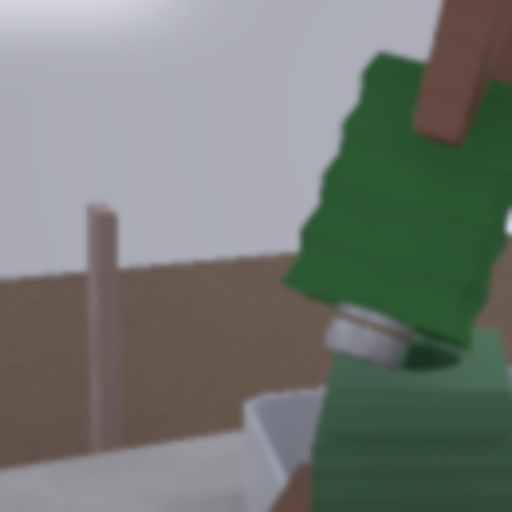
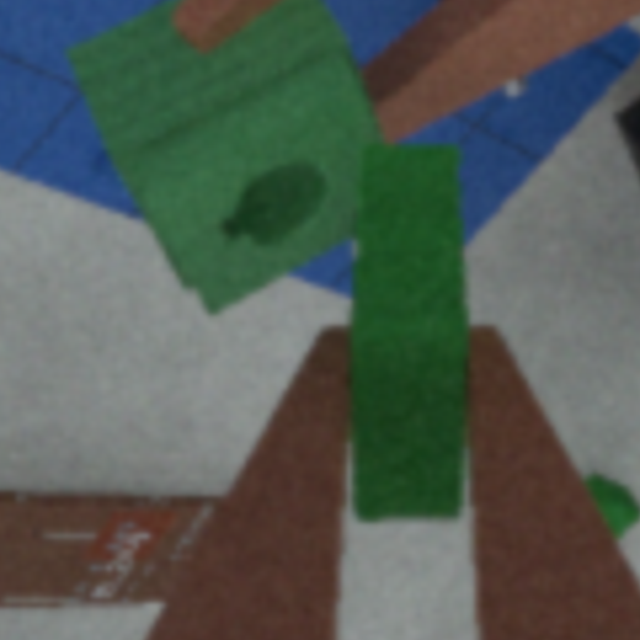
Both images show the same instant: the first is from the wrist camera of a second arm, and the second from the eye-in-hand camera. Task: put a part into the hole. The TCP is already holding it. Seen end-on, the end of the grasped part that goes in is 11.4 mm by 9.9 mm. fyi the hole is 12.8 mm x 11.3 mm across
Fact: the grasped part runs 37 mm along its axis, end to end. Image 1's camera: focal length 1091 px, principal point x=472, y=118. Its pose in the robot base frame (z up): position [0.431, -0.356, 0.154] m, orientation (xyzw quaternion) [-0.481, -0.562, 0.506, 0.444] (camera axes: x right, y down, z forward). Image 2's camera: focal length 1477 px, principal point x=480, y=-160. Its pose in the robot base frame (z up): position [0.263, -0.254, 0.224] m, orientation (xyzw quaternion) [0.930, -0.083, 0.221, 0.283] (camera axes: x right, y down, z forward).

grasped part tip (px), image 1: x=361, y=358
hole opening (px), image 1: x=419, y=356
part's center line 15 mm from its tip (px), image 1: x=403, y=242
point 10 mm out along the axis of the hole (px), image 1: x=419, y=282
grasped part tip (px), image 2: x=409, y=207
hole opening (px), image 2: x=283, y=203
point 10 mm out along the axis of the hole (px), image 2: x=316, y=265
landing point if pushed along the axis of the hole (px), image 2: x=396, y=186
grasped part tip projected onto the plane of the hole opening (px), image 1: x=361, y=390
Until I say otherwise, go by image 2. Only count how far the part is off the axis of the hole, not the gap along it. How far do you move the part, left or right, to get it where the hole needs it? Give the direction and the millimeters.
12.2 mm left
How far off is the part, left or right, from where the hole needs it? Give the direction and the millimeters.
12.2 mm right
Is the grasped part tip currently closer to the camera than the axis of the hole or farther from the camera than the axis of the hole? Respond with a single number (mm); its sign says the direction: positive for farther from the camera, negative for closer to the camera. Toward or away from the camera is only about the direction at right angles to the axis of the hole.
8.0
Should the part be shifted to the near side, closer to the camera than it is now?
Yes
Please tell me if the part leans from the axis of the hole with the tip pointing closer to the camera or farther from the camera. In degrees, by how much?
22° farther
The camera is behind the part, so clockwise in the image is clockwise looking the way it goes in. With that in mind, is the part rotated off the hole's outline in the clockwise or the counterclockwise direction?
It's rotated off in the clockwise direction.
